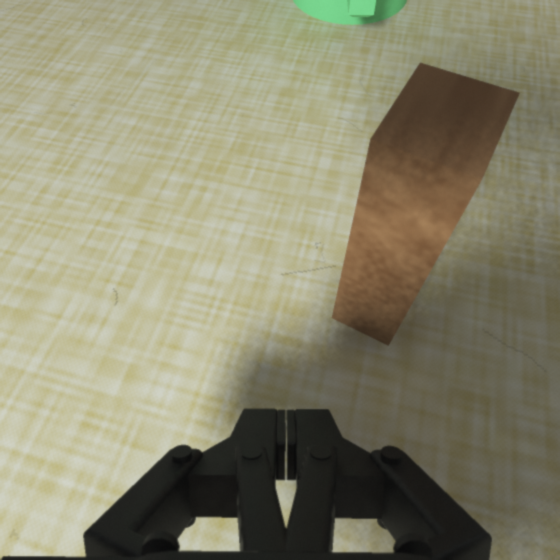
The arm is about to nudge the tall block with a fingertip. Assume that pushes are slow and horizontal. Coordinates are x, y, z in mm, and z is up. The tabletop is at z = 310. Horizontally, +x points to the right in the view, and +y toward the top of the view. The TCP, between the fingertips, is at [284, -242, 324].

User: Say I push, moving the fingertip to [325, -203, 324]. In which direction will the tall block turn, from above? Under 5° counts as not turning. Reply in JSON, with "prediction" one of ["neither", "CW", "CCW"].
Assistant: {"prediction": "CCW"}
